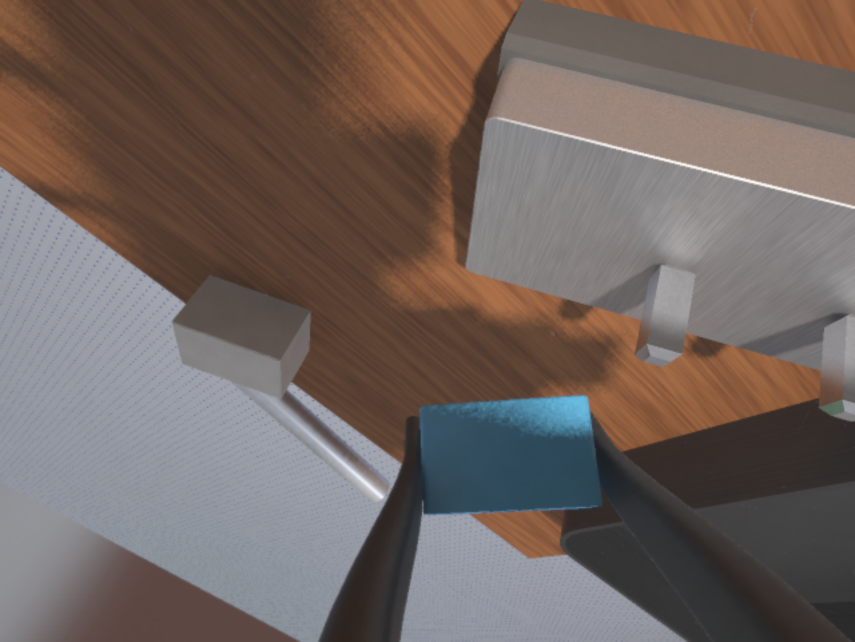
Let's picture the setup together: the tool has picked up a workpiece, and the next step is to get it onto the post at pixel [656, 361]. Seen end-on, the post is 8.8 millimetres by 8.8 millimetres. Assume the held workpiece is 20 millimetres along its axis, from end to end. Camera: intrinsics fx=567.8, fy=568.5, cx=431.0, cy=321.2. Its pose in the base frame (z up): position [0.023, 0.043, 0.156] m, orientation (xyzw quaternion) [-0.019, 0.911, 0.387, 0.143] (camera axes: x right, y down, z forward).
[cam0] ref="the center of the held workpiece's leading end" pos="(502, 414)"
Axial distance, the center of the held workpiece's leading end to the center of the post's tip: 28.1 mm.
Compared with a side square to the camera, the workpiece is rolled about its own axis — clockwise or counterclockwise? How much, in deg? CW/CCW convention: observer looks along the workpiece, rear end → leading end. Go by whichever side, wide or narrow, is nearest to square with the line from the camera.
1 deg clockwise
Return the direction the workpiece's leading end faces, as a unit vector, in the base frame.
[0.26, -0.43, -0.86]
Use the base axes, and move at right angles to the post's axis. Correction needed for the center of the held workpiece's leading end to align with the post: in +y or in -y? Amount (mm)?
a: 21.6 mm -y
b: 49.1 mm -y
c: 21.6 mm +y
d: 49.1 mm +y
c
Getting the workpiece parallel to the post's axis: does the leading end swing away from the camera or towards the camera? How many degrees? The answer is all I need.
5 deg away
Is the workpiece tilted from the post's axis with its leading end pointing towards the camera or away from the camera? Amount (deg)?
5 deg towards
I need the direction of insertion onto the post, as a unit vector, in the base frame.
[-0.07, -0.36, -0.93]
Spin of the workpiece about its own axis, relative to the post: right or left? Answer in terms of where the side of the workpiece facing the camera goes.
left
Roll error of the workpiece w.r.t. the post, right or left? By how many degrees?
6 deg left
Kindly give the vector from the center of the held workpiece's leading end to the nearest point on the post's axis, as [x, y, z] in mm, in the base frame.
[-30.9, 21.6, -6.0]
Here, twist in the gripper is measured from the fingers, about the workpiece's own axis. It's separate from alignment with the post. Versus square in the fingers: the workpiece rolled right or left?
left
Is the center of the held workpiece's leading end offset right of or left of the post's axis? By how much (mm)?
30.8 mm left
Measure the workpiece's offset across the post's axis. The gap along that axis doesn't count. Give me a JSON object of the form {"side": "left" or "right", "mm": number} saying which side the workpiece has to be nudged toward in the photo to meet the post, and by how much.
{"side": "right", "mm": 30.8}
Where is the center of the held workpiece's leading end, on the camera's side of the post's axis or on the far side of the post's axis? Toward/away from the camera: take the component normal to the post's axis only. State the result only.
camera's side
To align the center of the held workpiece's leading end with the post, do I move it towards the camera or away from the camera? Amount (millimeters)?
22.5 mm away
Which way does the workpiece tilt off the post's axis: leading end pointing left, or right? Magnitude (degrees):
19 deg left
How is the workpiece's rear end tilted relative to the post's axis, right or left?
right
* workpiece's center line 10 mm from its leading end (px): (506, 462)
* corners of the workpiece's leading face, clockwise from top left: (418, 405), (588, 394), (568, 421), (435, 429)
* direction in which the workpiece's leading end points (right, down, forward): [-0.04, -0.94, 0.33]
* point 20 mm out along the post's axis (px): (642, 438)
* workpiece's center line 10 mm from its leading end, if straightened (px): (489, 460)
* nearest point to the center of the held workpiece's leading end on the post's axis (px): (636, 471)
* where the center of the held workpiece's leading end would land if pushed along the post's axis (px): (533, 298)
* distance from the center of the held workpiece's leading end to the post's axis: 38.2 mm
